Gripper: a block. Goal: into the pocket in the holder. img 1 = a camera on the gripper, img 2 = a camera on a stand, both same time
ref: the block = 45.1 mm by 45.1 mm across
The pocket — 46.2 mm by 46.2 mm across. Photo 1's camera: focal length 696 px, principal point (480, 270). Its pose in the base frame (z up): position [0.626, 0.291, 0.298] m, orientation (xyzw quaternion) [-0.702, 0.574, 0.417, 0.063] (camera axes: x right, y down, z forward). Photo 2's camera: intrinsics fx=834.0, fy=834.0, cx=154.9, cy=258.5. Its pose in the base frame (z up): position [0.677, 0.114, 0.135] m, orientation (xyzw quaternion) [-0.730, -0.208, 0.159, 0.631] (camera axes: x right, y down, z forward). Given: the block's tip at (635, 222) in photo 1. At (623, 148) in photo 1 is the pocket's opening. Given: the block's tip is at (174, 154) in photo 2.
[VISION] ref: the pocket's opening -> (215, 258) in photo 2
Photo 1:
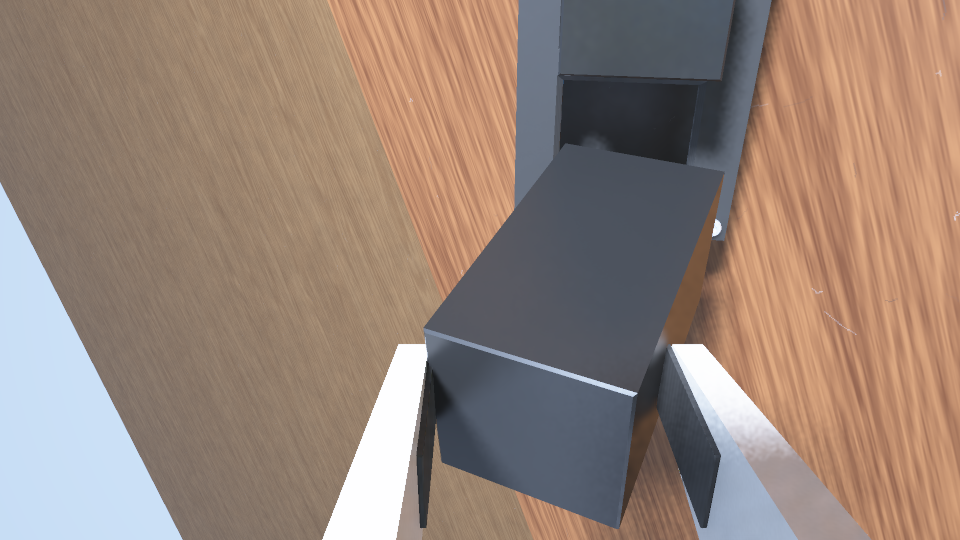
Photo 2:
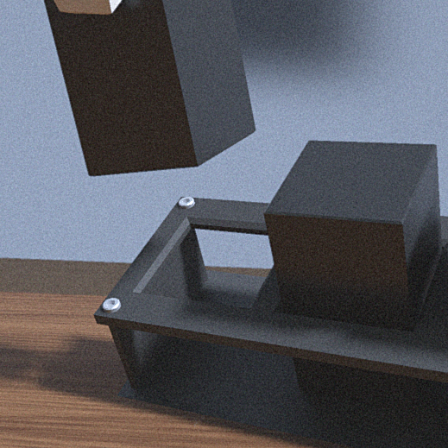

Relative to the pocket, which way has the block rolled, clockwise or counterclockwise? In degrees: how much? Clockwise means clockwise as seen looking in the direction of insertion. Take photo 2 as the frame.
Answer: 0°
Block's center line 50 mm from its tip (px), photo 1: (579, 327)
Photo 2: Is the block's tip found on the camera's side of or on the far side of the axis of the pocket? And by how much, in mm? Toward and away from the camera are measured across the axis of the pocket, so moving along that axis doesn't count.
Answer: Camera's side, 0.3 mm
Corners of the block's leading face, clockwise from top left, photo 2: (91, 176), (154, 143), (254, 132), (197, 166)
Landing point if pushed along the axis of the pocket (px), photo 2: (202, 262)
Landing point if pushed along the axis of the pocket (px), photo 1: (631, 159)
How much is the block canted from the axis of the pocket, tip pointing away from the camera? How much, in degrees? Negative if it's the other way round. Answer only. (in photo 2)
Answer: -18
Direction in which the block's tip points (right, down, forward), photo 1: [0.43, -0.58, 0.69]
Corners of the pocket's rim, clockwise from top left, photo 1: (562, 81), (700, 86), (680, 210), (556, 202)
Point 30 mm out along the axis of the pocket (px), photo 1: (624, 181)
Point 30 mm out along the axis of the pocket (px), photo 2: (199, 196)
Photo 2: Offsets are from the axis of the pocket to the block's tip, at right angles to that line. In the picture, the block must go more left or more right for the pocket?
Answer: More right
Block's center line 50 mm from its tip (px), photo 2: (142, 13)
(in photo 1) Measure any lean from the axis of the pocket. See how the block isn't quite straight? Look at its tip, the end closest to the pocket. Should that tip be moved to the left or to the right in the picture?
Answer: Left
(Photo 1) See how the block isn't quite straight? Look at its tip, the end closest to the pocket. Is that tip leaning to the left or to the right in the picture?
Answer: Right
